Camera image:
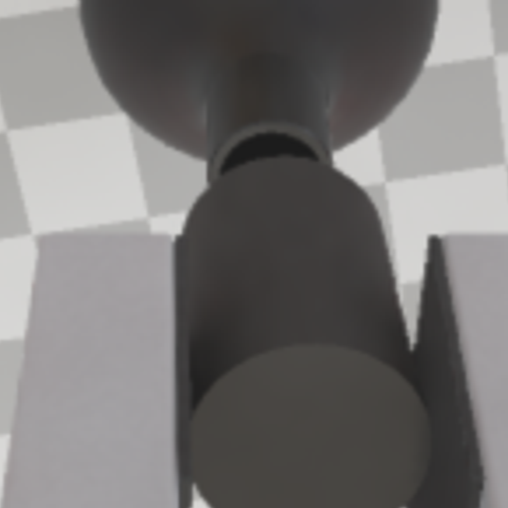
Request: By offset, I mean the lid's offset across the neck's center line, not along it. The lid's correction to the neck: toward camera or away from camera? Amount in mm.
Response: Away from camera, 3.1 mm.
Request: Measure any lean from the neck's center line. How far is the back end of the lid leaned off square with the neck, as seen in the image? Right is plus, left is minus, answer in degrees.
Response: 1.6°
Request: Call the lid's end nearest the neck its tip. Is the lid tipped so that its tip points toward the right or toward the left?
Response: Its tip points toward the left.
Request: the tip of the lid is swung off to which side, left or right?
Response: left
